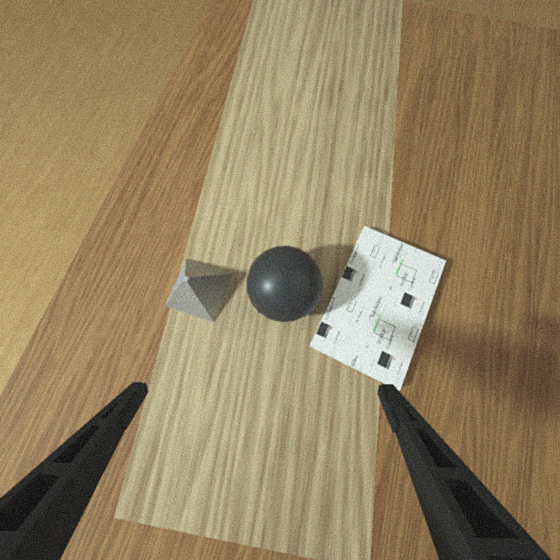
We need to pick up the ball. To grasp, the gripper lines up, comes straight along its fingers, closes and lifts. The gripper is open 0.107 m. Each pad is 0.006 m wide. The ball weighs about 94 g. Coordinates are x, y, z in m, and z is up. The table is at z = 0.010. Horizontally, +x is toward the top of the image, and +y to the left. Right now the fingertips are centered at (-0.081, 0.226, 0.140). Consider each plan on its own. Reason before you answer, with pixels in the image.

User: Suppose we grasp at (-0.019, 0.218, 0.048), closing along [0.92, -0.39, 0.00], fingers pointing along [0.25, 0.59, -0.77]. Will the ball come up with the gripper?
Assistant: Open fingertips: (255, 358) and (304, 244)
Their height above the table: 0.038 m
Way in: clear.
The fingers overlap it by 0.028 m from their tips.
Width at the pads: 0.064 m
Once gripped, the pads press on it about 15° from head-on.
Weight: about 94 g
Center of mass: (284, 283)
The pads can hold that.
Answer: Yes

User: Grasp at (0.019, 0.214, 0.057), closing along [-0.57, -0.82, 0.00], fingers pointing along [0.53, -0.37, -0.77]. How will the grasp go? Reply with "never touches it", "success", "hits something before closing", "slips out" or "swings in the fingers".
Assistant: Open fingertips: (236, 220) and (339, 286)
Their height above the table: 0.047 m
Way in: clear.
The fingers overlap it by 0.028 m from their tips.
They meet a corner or a slope.
That's too steep for friction to hold.
Answer: slips out

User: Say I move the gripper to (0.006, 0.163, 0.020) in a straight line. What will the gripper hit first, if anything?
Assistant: Path of the gripper's tip: (262, 387) to (338, 278)
Height above the table: 0.130 m to 0.010 m
After 0.108 m, a finger hits the ball at (256, 296).
Answer: The ball

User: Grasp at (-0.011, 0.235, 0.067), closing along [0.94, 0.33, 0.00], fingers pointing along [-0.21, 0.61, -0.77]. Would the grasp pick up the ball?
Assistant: Open fingertips: (239, 225) and (281, 349)
Their height above the table: 0.057 m
Way in: clear.
The fingers overlap it by 0.012 m from their tips.
They meet a corner or a slope.
That's too steep for friction to hold.
Answer: No

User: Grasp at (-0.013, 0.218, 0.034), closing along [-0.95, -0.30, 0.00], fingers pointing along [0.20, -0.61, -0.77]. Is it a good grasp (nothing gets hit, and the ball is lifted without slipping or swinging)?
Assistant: Open fingertips: (263, 242) and (299, 352)
Their height above the table: 0.024 m
Way in: clear.
The fingers overlap it by 0.036 m from their tips.
Width at the pads: 0.064 m
Once gripped, the pads press on it about 10° from head-on.
Weight: about 94 g
Center of mass: (284, 283)
The pads can hold that.
Answer: Yes.
